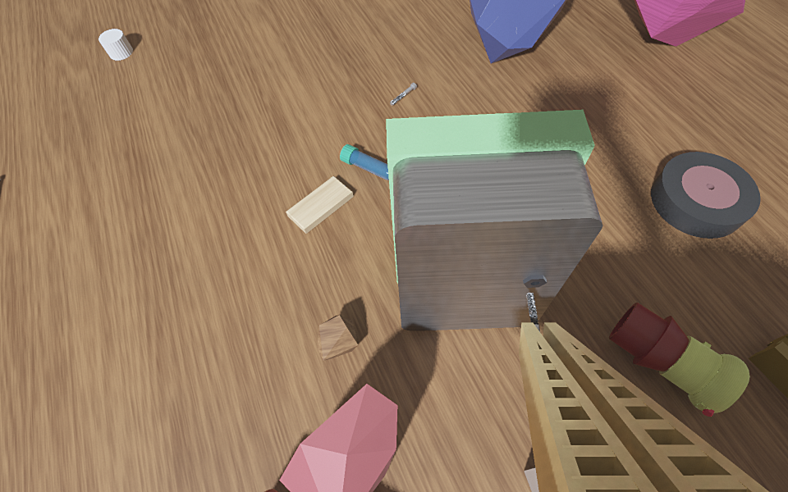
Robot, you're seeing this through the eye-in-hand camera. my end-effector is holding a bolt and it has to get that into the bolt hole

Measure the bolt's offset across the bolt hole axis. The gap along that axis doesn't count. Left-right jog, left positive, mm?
-2.9 mm

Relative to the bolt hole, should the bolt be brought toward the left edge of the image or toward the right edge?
It should be brought toward the right edge.

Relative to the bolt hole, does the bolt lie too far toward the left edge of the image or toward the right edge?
It lies too far toward the left edge.
